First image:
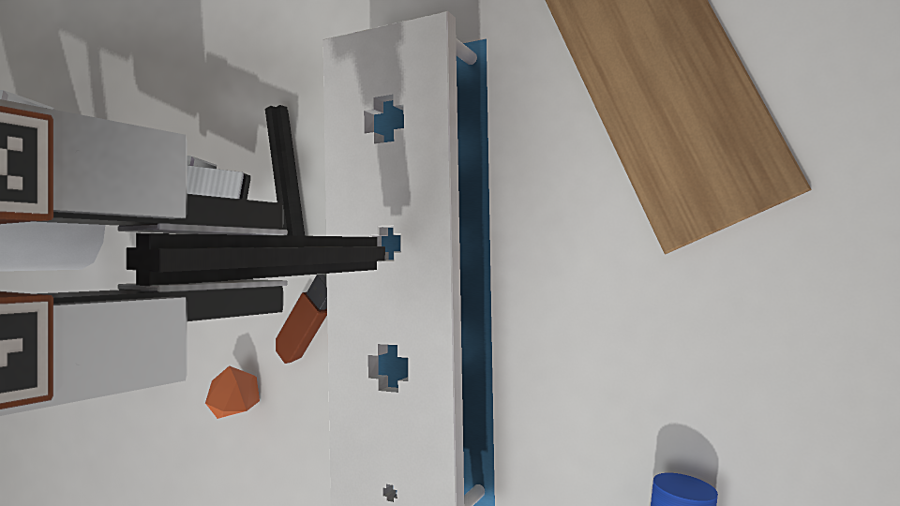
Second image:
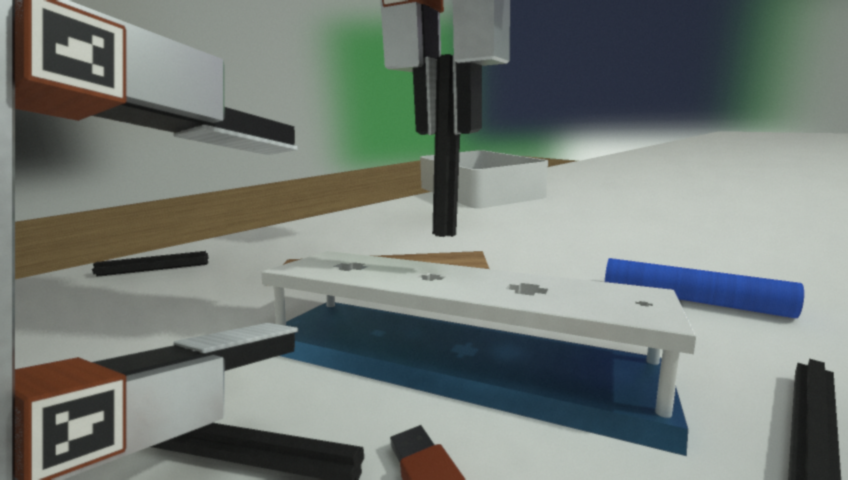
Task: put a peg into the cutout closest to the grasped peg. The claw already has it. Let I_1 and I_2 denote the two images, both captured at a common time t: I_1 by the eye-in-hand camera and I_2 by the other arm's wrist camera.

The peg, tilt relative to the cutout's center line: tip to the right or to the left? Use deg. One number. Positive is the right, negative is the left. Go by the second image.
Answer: -1
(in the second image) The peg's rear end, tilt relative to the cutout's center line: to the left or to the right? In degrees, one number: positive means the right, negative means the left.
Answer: +1
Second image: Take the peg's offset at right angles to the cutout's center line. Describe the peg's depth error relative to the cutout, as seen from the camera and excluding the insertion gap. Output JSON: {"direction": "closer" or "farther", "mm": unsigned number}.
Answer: {"direction": "farther", "mm": 5.0}
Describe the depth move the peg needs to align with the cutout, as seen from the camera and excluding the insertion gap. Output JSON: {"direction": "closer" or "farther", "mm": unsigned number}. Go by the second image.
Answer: {"direction": "closer", "mm": 5.0}
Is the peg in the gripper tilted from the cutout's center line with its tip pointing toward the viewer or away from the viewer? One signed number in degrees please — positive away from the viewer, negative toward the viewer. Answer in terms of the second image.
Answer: +1
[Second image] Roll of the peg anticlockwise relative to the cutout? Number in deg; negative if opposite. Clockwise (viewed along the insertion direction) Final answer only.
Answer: -3
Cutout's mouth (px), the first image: (385, 243)
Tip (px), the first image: (371, 253)
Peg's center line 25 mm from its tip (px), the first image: (321, 254)
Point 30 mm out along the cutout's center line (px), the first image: (333, 241)
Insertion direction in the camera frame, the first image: [0.43, 0.00, 0.90]
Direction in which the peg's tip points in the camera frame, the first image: [0.45, -0.02, 0.89]
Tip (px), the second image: (444, 234)
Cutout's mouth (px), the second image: (430, 276)
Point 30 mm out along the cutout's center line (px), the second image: (431, 213)
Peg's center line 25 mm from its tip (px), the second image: (445, 182)
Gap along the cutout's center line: 19.3 mm
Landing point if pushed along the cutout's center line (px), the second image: (443, 274)
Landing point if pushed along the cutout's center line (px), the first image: (402, 253)
